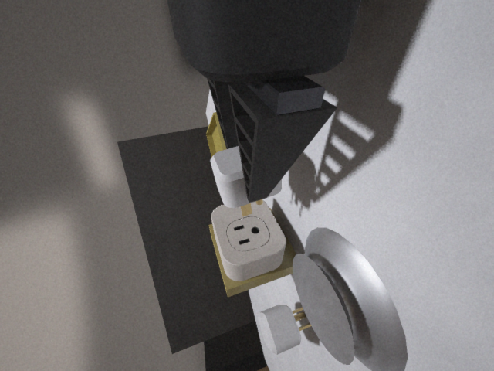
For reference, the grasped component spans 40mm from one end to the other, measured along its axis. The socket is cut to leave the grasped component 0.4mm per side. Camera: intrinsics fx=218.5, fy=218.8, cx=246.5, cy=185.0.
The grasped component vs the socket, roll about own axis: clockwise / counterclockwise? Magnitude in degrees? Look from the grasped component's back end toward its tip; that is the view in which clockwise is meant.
0°
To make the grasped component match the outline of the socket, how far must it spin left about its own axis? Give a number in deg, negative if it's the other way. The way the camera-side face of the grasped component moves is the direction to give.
0
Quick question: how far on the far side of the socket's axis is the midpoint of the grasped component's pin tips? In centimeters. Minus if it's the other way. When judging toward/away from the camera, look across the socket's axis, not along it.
+0.12
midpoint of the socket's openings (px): (248, 232)
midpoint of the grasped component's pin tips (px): (251, 205)
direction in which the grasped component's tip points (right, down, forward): [0.11, 0.74, 0.66]
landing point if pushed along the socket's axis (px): (251, 231)
